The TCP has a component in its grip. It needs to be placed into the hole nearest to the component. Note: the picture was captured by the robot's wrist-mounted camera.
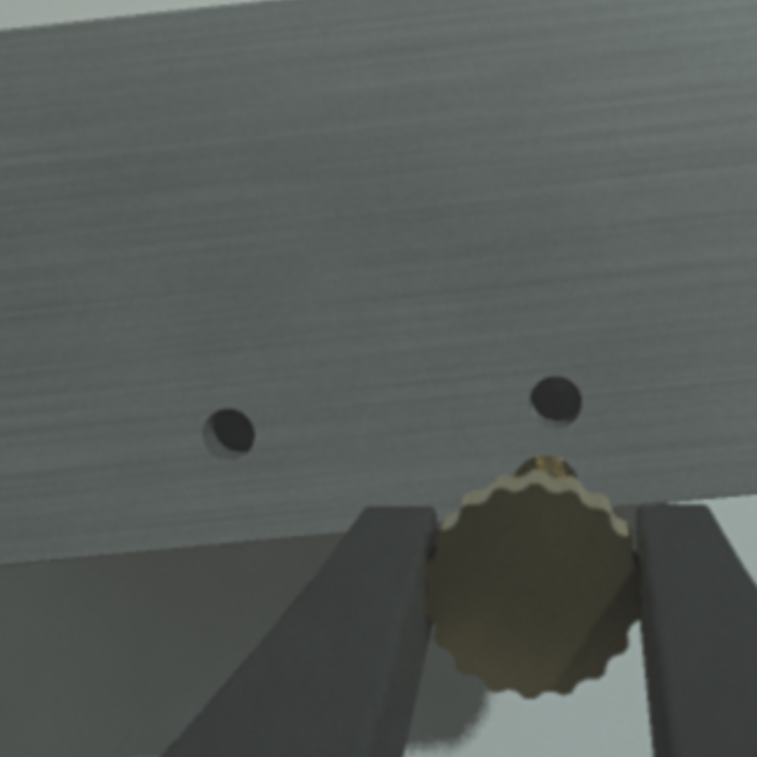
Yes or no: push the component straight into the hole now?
Yes. It's lined up and straight, so push it straight in.

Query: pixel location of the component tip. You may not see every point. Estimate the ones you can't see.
x=545, y=487

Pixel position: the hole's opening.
x=555, y=402

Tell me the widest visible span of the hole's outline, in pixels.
53 px

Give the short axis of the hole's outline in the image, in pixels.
52 px

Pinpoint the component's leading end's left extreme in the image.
x=511, y=487

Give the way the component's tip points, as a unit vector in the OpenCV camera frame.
[0.03, -0.10, 0.99]

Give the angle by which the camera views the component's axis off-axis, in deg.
13°

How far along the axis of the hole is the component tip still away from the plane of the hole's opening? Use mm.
Hard to tell from nearly end-on: roughly 39 to 57 mm. A side view would help.

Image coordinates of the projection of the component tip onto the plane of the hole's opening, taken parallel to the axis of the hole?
x=554, y=402

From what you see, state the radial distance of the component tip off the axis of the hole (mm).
0.1 mm
